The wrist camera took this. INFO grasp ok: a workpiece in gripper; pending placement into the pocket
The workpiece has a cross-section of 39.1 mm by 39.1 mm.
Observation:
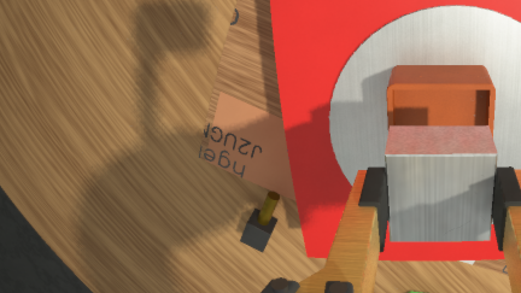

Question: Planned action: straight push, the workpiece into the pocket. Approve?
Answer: Yes. It's lined up and straight, so guide it straight in.
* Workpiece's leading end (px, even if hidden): (438, 168)
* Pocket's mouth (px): (440, 134)
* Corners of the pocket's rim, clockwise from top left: (392, 90), (490, 89), (485, 174), (395, 174)
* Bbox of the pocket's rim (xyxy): [392, 89, 490, 174]
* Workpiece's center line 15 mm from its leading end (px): (440, 187)
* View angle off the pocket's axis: 25.8°
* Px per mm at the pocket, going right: 2.1
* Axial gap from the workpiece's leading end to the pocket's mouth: 34.1 mm
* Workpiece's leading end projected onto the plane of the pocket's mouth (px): (437, 132)
